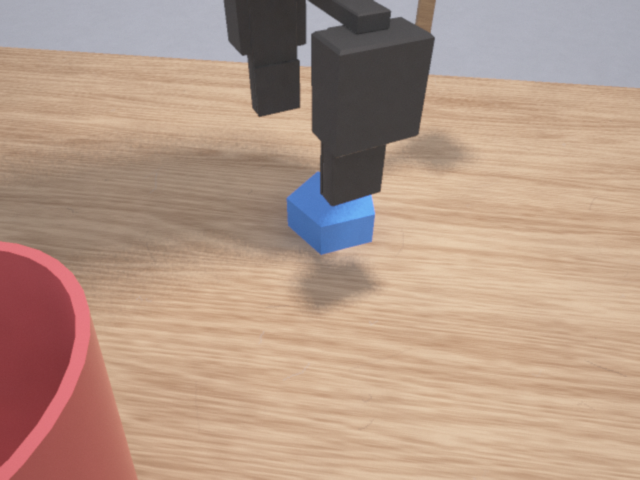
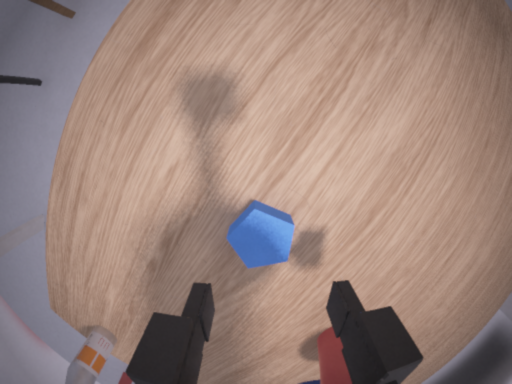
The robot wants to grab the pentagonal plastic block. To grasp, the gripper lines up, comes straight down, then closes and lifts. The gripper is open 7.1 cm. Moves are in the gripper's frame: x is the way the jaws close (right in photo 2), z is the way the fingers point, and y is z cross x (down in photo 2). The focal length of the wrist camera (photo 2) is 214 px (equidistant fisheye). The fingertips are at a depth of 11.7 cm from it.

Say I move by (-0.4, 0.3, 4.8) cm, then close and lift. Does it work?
Yes

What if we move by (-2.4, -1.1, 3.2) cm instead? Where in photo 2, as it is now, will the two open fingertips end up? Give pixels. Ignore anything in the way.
(186, 252) and (286, 254)

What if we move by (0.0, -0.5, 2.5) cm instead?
(218, 267) and (320, 266)
